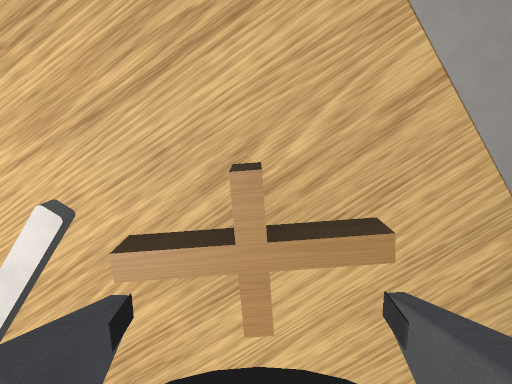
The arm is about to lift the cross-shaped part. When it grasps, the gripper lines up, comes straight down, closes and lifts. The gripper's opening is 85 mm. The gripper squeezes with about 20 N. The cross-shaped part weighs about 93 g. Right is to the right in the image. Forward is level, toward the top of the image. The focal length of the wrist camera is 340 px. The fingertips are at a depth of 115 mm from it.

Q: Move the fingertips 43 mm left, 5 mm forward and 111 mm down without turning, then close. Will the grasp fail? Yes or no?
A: Yes

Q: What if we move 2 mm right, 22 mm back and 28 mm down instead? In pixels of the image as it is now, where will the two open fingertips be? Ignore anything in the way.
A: (163, 316) and (360, 314)

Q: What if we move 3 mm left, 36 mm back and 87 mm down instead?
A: (182, 282) and (321, 280)
